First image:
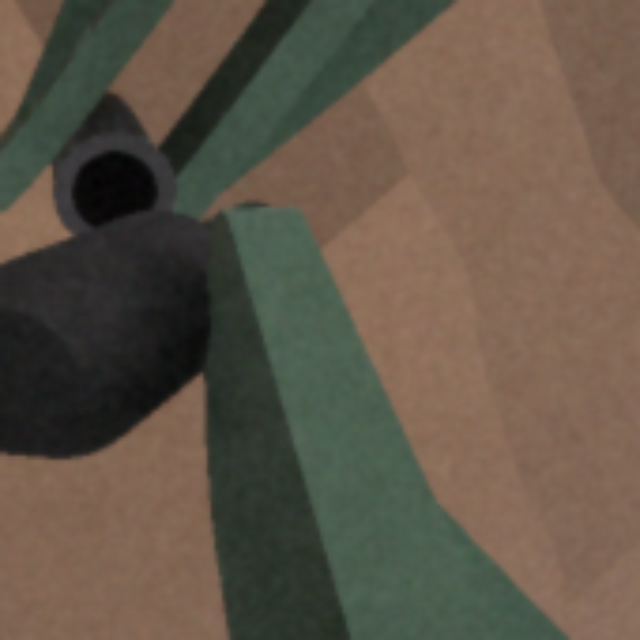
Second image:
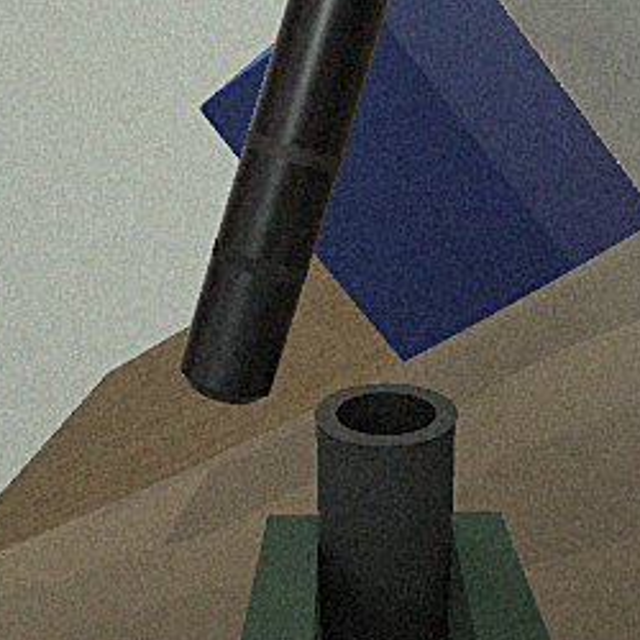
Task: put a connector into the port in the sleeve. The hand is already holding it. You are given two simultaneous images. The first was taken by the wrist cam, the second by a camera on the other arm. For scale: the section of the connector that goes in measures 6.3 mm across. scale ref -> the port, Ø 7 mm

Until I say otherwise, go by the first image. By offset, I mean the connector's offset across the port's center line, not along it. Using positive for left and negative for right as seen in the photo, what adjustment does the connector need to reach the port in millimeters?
+11.1 mm
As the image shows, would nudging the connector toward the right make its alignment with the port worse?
Yes
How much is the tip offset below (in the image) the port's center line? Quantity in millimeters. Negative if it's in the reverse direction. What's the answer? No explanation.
3.7
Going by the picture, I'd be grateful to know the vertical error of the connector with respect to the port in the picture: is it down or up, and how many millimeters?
Down, 3.7 mm
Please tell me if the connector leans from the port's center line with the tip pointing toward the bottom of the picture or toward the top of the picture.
down
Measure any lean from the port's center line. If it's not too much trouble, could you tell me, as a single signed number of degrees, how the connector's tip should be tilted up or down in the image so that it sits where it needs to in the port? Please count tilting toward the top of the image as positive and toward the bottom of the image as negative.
+3°
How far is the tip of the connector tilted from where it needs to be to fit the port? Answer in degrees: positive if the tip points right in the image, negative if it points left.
+19°
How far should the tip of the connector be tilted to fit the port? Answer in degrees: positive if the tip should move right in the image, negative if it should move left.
-19°
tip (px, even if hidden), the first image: (254, 238)
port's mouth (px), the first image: (114, 192)
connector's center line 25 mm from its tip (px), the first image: (178, 284)
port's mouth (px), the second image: (386, 413)
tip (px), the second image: (220, 391)
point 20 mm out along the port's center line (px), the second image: (386, 138)
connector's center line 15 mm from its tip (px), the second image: (284, 179)
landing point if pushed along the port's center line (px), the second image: (222, 437)
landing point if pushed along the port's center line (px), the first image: (249, 231)
